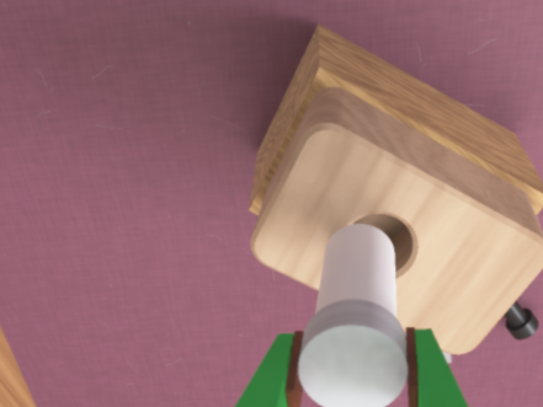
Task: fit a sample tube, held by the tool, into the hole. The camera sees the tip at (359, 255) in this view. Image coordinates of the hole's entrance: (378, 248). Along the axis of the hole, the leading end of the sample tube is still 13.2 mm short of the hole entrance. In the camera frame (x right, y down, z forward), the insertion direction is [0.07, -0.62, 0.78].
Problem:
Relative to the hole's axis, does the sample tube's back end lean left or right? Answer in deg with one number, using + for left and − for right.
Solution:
0
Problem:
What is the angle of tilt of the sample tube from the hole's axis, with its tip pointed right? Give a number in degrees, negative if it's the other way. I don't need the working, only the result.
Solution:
0
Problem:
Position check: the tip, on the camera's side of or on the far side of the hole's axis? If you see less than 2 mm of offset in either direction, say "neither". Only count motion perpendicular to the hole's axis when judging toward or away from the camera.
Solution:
Camera's side
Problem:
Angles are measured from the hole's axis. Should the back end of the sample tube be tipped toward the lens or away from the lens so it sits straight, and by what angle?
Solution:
Away from the lens, 3°
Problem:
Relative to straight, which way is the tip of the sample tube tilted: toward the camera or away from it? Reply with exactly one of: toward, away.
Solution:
away
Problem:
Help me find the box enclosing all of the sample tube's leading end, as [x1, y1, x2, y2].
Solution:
[328, 226, 390, 282]
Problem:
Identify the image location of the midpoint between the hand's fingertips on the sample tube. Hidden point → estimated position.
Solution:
(355, 343)
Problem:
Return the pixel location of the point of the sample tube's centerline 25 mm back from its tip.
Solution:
(357, 292)
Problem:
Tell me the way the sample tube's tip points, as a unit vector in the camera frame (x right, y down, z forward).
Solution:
[0.08, -0.59, 0.81]
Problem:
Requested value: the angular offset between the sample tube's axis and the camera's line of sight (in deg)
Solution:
26
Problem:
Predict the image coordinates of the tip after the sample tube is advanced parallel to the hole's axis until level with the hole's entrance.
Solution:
(360, 236)
